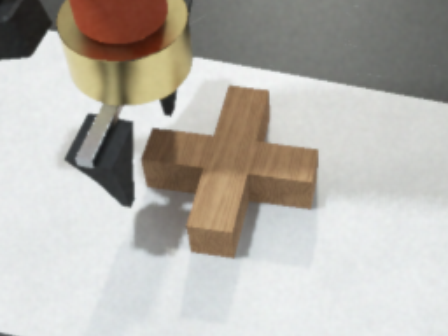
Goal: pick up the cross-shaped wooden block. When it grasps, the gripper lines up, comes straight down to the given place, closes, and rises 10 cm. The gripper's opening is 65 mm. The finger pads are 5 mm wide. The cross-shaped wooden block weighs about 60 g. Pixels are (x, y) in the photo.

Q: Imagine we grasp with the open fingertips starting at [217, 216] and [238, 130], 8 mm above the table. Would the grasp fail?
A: Yes
